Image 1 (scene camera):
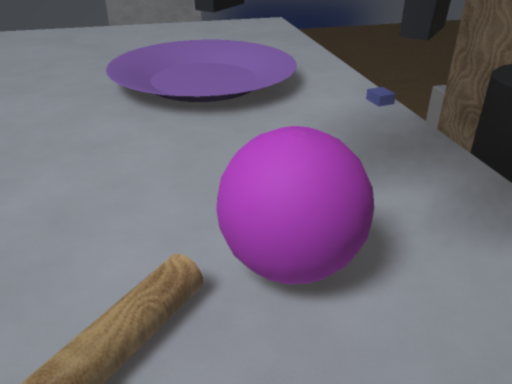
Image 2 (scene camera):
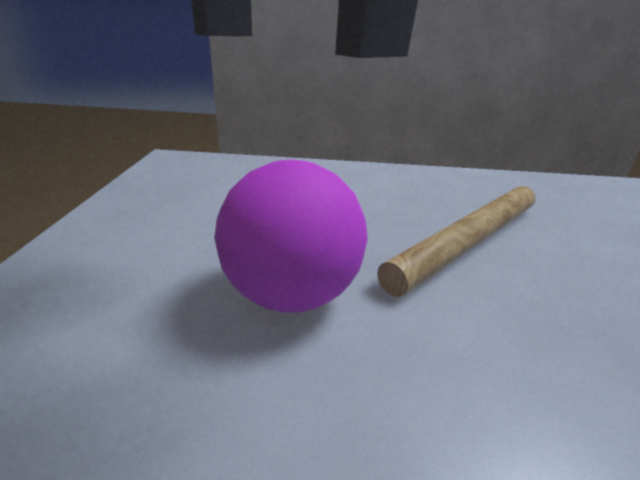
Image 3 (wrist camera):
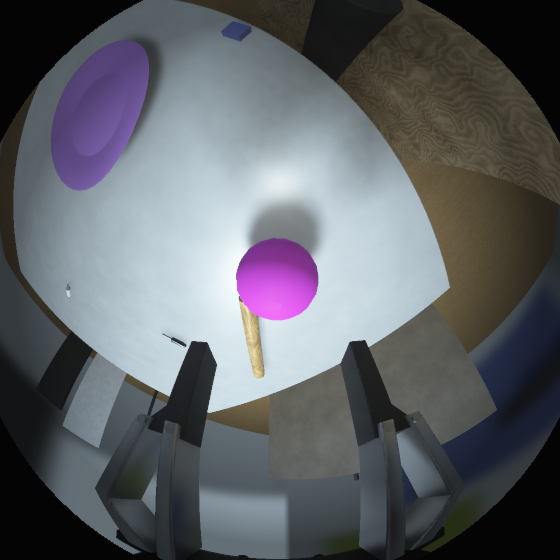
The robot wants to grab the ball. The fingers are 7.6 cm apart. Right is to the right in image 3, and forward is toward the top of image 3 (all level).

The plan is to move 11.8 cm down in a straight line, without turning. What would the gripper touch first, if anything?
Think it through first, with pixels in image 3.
Path of the gripper's tip: [278, 357] to [278, 258]
Height above the table: 12.2 cm to 0.4 cm
After 8.4 cm, a finger hits the ball at [236, 283].
Answer: The ball
